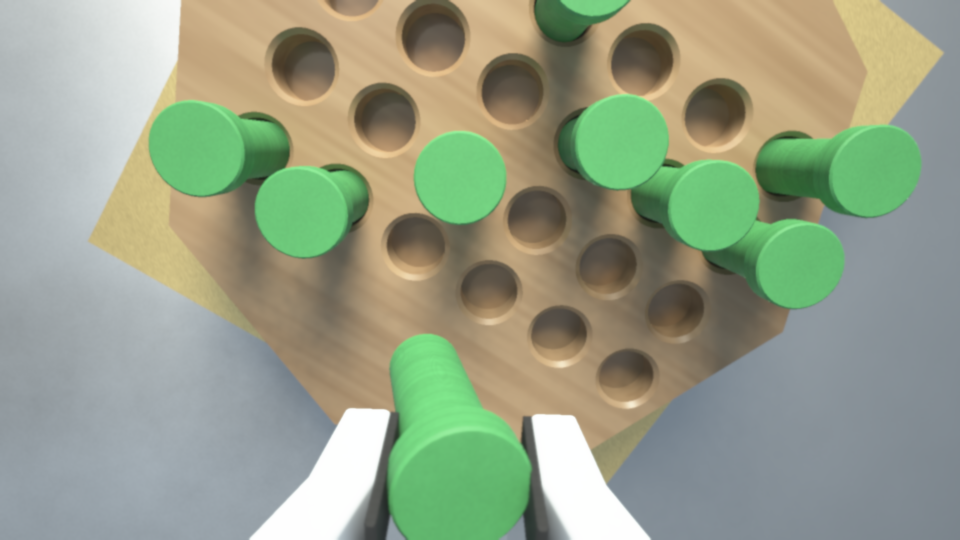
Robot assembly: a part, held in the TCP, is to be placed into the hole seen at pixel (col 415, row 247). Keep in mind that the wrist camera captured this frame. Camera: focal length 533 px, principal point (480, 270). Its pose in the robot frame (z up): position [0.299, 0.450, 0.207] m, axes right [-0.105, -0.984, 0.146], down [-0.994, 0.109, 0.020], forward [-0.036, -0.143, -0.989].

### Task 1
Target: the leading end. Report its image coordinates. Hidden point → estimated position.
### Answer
(423, 363)
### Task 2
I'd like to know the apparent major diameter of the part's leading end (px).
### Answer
52 px
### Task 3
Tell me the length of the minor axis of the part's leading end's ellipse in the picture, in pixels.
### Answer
47 px
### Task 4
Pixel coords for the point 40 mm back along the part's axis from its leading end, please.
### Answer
(454, 465)
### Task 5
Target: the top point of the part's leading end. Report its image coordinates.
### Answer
(422, 339)
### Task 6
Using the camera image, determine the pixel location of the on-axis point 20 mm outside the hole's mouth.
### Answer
(407, 261)
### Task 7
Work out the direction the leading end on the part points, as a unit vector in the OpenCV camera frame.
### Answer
[-0.22, -0.24, 0.95]
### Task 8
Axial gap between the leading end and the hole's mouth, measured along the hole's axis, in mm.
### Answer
Unclear when looking along the axis: roughly 33 to 50 mm. A look from the side would settle it.
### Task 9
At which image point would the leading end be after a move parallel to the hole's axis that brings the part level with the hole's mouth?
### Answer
(436, 306)
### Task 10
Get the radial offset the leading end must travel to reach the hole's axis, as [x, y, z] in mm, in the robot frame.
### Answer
[18.9, 4.4, 3.0]
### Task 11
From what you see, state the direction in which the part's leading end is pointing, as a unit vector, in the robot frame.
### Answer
[0.22, 0.06, -0.97]
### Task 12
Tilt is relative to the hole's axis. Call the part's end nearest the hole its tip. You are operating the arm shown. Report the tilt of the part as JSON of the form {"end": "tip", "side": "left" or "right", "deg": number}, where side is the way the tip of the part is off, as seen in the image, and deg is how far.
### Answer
{"end": "tip", "side": "left", "deg": 12.0}
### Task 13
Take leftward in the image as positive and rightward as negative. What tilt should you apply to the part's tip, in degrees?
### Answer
-12.0°
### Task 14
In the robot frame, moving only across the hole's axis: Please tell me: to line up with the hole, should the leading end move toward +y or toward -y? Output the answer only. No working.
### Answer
+y
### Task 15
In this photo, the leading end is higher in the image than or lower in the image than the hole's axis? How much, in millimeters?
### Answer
lower, 19 mm
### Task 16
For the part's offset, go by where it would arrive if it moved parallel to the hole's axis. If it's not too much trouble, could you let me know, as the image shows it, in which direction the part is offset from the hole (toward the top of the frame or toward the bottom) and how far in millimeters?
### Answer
Toward the bottom of the frame, 19 mm
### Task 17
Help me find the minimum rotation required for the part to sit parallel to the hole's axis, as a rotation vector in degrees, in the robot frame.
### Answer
[-12, 2, -3]
